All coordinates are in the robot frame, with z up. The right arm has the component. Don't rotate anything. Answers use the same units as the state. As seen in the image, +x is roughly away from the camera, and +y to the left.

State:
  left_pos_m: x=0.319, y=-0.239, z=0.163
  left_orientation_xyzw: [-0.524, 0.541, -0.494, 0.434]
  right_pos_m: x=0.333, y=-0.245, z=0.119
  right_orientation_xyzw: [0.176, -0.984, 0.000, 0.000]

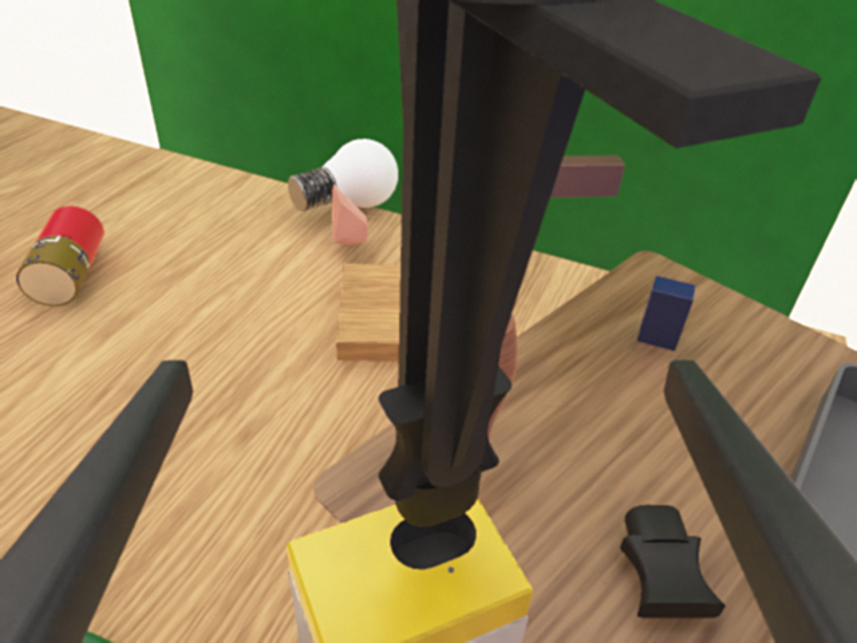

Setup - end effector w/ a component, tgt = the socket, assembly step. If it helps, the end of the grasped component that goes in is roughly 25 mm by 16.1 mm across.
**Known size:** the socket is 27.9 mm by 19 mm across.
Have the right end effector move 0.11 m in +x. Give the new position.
x=0.443, y=-0.245, z=0.119
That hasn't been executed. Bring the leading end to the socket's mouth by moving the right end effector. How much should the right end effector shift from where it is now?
x=0.000, y=0.000, z=-0.019
